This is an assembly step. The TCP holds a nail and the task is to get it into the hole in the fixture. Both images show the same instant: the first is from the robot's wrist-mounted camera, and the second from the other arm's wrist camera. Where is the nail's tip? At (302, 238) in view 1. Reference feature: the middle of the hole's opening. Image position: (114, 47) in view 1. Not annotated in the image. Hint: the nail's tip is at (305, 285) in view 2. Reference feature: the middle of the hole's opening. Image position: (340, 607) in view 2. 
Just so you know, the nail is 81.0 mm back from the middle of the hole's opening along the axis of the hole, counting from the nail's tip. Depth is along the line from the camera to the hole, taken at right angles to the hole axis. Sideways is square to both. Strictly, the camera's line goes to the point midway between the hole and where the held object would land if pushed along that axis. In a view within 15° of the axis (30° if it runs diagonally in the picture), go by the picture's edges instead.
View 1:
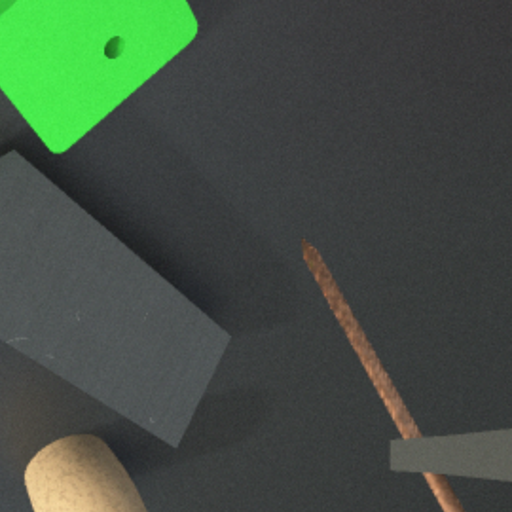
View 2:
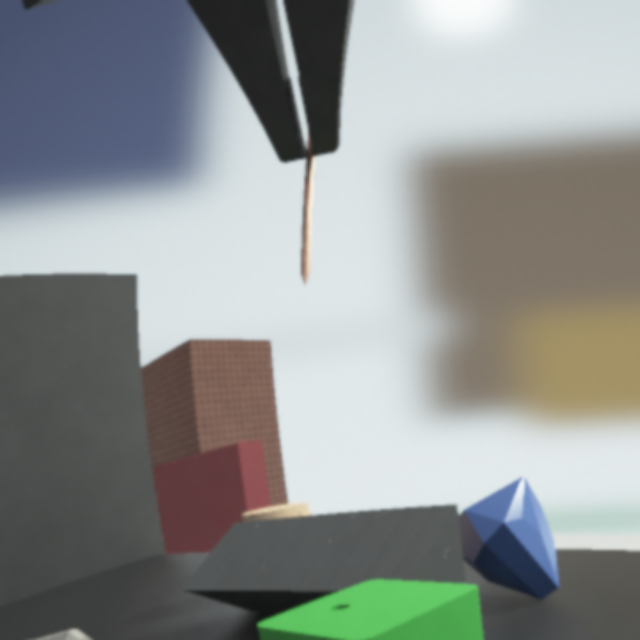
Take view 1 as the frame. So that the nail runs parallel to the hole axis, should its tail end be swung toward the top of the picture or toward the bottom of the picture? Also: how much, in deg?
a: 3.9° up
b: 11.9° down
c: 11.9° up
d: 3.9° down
c

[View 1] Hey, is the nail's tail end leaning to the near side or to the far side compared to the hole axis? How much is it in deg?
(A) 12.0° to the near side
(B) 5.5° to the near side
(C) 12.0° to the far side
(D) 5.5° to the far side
D

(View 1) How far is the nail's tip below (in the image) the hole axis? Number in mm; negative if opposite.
+0.5
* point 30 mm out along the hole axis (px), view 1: (172, 105)
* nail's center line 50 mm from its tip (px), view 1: (439, 485)
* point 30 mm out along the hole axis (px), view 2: (322, 488)
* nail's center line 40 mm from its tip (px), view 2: (309, 167)
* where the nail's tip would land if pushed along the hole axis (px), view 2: (342, 606)
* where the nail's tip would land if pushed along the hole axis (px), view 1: (112, 48)

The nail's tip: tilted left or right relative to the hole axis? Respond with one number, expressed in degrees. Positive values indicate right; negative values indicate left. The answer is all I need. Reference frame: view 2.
-3.4

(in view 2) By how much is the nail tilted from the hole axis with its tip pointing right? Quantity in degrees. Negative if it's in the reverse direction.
-3.4
